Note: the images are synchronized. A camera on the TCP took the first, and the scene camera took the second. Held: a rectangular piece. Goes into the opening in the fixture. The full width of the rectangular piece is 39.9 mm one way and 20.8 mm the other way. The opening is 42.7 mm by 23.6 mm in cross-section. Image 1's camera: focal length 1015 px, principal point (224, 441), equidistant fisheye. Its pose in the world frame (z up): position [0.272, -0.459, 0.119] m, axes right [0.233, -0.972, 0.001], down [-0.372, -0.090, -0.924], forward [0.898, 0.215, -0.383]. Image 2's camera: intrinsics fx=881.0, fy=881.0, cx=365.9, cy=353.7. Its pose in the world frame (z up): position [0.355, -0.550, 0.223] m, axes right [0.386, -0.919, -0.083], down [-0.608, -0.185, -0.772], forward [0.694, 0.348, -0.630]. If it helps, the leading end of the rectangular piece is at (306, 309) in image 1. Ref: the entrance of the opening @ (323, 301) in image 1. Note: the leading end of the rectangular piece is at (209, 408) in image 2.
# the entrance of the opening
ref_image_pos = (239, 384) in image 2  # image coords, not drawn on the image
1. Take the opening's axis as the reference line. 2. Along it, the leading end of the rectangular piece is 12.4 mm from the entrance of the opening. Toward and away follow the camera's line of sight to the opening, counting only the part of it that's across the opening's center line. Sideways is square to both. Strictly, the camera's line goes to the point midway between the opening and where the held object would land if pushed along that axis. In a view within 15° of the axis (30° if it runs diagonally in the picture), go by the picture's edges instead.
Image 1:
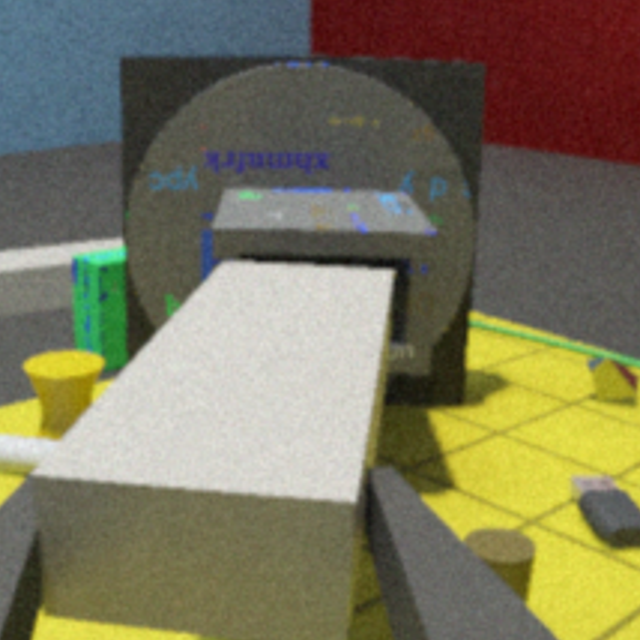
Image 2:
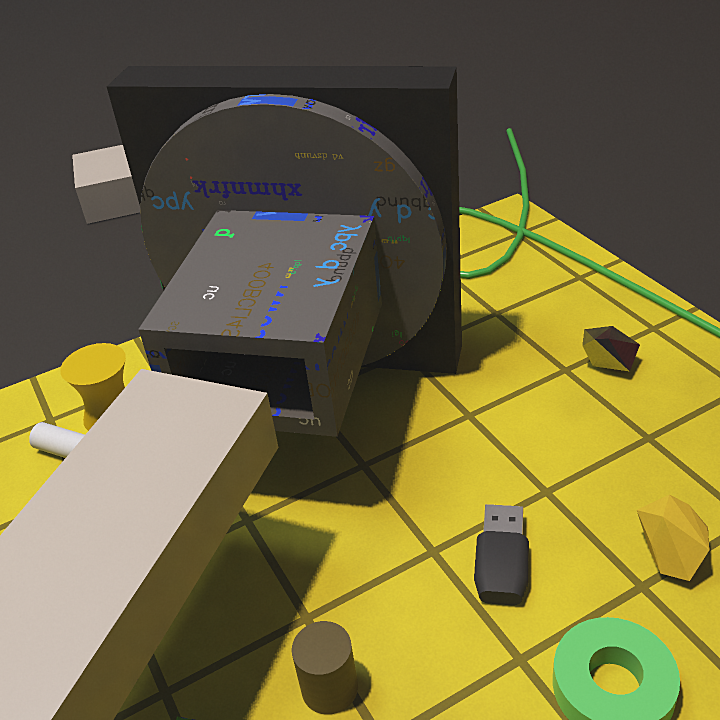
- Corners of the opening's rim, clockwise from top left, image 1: (238, 253), (411, 257), (406, 349), (237, 345)
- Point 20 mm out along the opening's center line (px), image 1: (327, 323)
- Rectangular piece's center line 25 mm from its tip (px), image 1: (293, 338)
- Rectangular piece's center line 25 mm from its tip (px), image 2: (165, 470)
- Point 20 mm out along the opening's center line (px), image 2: (217, 431)
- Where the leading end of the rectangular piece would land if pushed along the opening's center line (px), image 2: (224, 379)
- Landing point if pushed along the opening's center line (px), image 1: (305, 296)
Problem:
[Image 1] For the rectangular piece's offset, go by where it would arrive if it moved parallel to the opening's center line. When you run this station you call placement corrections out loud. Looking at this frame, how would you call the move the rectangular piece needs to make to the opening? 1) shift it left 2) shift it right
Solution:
2
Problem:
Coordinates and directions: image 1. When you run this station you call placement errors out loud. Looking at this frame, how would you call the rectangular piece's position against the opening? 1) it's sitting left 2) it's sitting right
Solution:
1
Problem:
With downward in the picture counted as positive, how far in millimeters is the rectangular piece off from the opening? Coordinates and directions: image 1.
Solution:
-1.3 mm
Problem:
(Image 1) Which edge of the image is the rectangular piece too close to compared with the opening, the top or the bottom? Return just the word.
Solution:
top
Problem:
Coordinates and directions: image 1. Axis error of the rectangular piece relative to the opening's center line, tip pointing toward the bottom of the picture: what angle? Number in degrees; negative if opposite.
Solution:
0
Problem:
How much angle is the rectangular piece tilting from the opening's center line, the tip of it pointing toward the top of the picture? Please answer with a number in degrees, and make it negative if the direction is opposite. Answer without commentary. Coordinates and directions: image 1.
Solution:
0
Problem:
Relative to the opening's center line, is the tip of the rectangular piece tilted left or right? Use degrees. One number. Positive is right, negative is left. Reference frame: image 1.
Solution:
+8
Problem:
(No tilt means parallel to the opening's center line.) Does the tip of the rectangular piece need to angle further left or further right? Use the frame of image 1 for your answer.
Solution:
Further left
